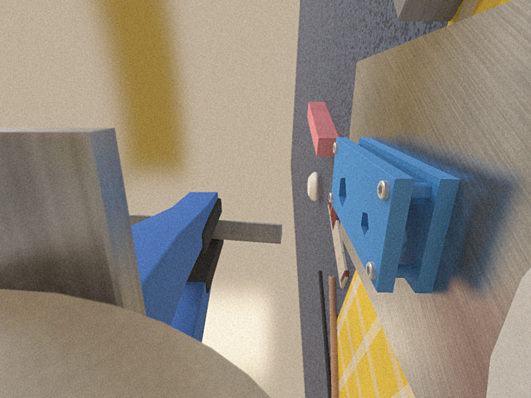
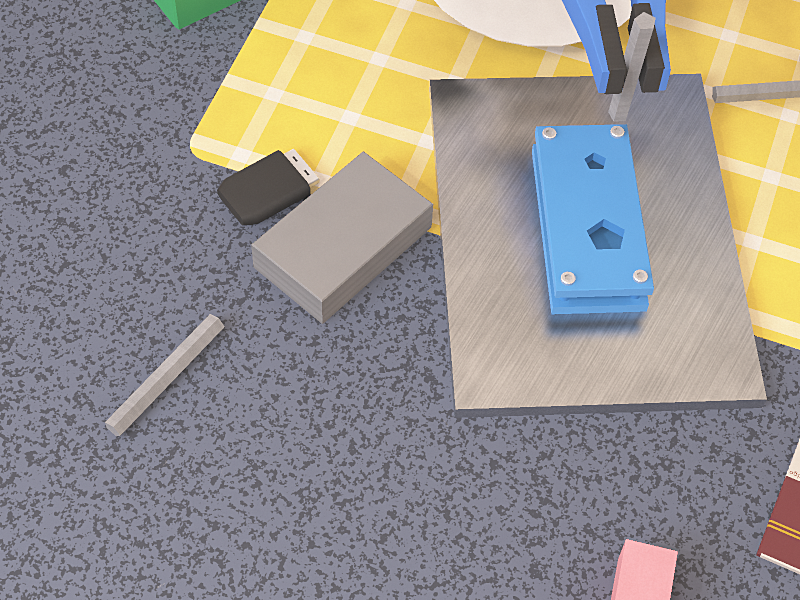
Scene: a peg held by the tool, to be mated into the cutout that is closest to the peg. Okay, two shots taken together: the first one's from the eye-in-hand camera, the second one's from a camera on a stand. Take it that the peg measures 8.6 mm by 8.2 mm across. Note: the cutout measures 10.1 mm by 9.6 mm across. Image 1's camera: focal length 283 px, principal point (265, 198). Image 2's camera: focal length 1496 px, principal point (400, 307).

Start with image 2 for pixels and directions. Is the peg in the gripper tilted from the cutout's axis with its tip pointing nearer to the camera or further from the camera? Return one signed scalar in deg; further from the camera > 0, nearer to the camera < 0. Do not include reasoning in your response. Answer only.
+6

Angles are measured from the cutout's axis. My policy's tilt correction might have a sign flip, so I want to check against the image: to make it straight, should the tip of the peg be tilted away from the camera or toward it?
The tip should be tilted toward the camera.
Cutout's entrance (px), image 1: (364, 223)

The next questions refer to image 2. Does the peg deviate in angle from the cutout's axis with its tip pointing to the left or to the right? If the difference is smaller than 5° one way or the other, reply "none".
none
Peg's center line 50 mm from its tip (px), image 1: (169, 225)
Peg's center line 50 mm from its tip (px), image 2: (637, 47)
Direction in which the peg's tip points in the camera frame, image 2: [-0.03, 0.43, 0.90]
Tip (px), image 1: (281, 233)

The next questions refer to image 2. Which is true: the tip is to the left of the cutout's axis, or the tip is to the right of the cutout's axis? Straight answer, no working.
Right

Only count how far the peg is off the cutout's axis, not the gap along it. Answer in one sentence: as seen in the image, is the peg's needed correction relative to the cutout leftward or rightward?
Its needed correction is leftward.
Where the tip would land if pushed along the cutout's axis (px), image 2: (607, 161)
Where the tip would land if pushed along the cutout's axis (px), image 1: (362, 234)
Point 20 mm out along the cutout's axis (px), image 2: (601, 134)
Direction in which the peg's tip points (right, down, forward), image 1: [0.99, 0.05, -0.13]
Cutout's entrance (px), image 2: (595, 161)

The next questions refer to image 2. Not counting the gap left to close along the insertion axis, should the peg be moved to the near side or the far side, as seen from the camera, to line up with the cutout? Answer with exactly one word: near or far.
near
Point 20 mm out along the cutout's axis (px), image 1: (315, 222)
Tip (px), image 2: (618, 114)

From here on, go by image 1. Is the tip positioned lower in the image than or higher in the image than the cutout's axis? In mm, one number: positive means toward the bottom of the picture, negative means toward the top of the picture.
+5

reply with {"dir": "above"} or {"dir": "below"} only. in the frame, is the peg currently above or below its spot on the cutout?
{"dir": "below"}

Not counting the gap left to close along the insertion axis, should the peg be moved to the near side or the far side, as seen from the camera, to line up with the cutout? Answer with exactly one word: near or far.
near

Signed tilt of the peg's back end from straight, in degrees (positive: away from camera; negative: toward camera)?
+6°

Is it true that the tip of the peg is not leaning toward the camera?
No
